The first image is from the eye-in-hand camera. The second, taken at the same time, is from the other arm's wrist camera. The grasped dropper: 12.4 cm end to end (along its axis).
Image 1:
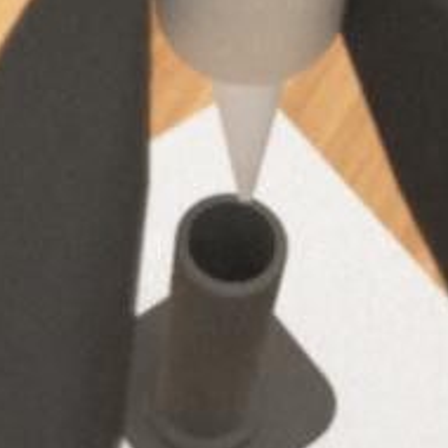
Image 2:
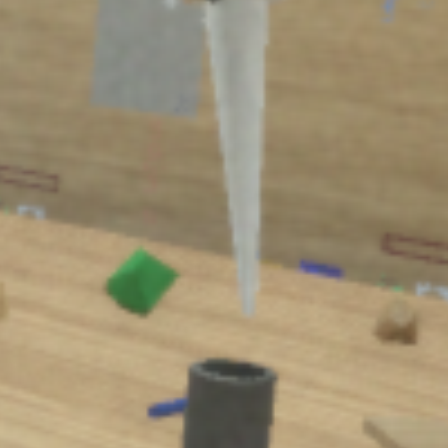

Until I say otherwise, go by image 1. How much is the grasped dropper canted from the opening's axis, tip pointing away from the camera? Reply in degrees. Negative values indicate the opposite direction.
9.3

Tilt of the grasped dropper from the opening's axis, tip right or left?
right

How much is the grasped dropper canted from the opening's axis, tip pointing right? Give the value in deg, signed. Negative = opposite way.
3.2

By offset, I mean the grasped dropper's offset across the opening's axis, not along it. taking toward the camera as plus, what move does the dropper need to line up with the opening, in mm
+1.8 mm

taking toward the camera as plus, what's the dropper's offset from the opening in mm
-1.8 mm

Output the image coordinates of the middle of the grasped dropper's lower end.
(245, 194)

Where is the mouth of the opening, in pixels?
(231, 242)

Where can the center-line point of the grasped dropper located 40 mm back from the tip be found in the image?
(248, 42)

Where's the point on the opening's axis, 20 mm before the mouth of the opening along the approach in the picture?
(246, 158)

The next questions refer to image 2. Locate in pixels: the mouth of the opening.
(233, 368)

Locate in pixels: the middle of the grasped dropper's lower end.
(249, 315)

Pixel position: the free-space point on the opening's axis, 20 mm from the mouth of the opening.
(245, 241)

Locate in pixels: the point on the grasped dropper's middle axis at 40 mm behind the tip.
(237, 51)

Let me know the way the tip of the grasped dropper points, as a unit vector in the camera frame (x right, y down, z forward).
[0.05, 1.00, 0.06]

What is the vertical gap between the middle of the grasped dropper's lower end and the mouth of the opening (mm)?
8.9 mm

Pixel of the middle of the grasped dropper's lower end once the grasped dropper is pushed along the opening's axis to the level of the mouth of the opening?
(243, 371)

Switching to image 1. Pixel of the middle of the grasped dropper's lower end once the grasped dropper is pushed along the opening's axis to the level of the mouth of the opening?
(239, 229)
